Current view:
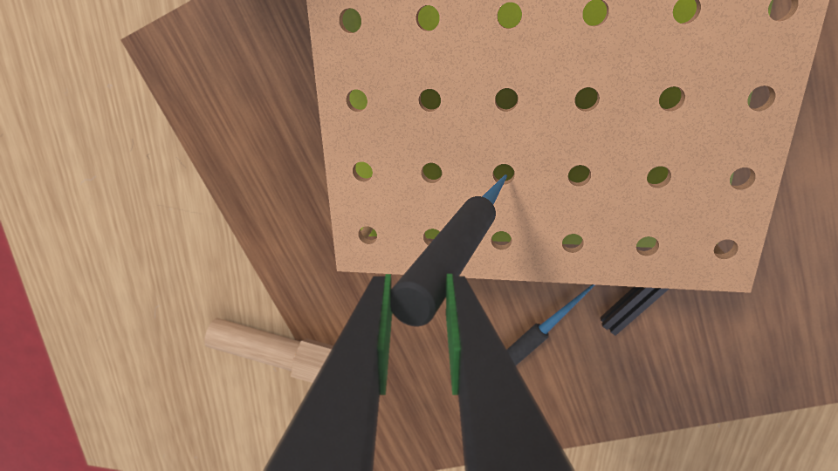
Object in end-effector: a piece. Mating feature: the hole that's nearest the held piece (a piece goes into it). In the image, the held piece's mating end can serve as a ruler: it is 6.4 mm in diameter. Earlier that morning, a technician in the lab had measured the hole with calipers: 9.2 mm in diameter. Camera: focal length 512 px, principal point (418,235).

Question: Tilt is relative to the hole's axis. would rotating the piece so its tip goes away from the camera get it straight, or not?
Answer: no
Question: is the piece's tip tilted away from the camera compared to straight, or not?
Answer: yes
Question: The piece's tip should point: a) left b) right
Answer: a
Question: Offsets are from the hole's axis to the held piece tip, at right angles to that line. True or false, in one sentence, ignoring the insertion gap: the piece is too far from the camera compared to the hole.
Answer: False, it is not too far from the camera.
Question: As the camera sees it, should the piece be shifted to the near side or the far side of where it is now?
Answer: the far side
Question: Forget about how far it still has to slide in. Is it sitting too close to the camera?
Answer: Yes
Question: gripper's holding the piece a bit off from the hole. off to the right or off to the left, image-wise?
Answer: to the right
